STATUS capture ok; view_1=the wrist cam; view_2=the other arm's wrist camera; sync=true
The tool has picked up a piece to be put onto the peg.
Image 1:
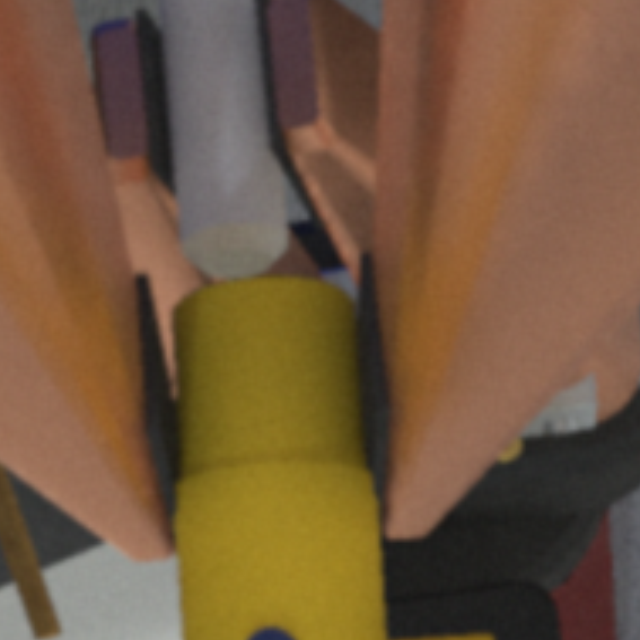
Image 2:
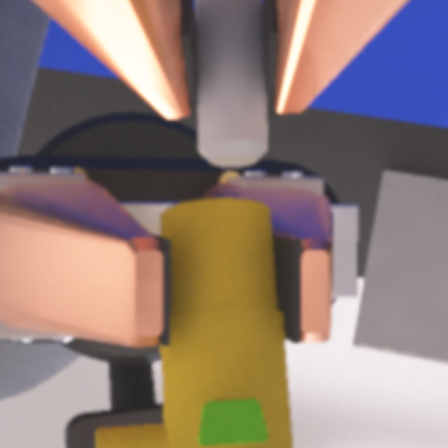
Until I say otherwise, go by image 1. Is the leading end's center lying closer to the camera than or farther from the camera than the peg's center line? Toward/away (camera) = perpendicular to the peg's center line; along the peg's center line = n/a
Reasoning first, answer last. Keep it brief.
Image 1: leading end at (263, 307), peg at (236, 263)
Image 2: leading end at (214, 211), peg at (233, 160)
Let g be the gap along the axis, d the offset away from image 1's camera, and s the offset to the right in image 1
s ≈ 1.7 mm
In image 1 it looks 3.3 mm out along the axis: 0.92 g + 0.39 d = 3.3
In image 2 it looks 6.3 mm out along the axis: 0.96 g - 0.26 d - 0.05 s = 6.3
Solving: g = 5.5 mm, d = -4.4 mm
=> Closer

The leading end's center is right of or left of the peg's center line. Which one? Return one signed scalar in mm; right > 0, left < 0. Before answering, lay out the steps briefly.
Leading end at (263, 307), peg at (236, 263)
Gap along the axis ≈ 5.4 mm
Pushed straight on, it lands at (256, 237)
Its miss has a component of 22.3 px right
Scale that way ≈ 12.85 px/mm
Offset = 22.3 / 12.85 = 1.7 mm
=> 1.7
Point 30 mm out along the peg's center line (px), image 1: (270, 638)
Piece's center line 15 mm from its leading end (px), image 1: (275, 504)
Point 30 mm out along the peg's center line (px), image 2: (241, 407)
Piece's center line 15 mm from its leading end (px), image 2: (222, 329)
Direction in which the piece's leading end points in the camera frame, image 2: [-0.06, -0.98, 0.19]
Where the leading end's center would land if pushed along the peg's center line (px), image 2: (213, 169)

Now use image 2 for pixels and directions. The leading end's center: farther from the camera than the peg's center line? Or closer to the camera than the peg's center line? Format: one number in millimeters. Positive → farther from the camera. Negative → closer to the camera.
4.2

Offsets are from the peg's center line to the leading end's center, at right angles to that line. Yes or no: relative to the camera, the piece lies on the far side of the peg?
Yes
